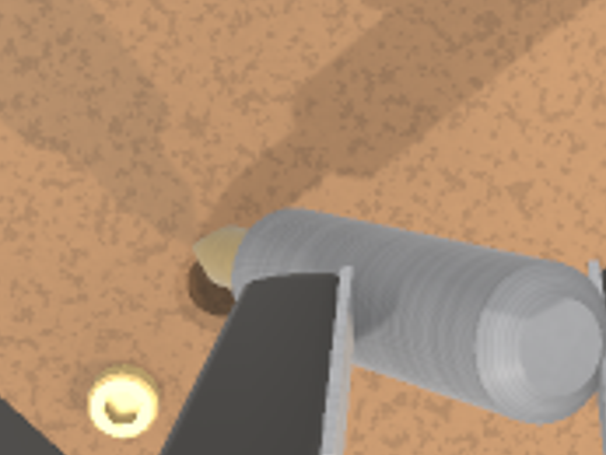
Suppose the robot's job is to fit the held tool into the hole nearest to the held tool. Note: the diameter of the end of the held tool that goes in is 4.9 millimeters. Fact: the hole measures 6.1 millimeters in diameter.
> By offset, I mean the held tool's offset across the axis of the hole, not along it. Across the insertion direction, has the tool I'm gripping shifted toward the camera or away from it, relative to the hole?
It has shifted toward the camera.
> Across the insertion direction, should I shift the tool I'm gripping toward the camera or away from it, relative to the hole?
I should shift it away from the camera.
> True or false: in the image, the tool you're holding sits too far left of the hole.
True
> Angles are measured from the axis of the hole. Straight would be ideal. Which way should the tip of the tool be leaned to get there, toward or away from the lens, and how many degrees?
Toward the lens, 26°
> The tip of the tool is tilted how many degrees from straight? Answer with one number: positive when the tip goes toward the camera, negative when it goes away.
-26°
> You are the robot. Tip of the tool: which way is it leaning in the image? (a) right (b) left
b
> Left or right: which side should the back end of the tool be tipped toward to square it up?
Left
